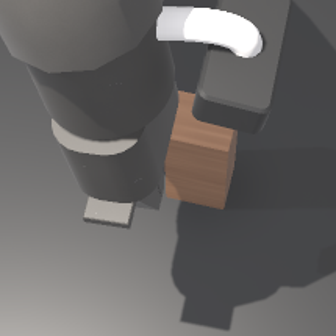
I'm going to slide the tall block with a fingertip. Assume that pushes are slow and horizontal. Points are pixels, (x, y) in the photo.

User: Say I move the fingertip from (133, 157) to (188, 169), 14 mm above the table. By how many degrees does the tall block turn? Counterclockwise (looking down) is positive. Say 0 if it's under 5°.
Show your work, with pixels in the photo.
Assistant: In the photo, it goes mostly right.
The center of mass is at (201, 152). Projected to the push's height, it's at (200, 172).
The push's line passes through the center of mass.
Pushing right, through the center of mass, slides it with almost no turn.
Answer: 0
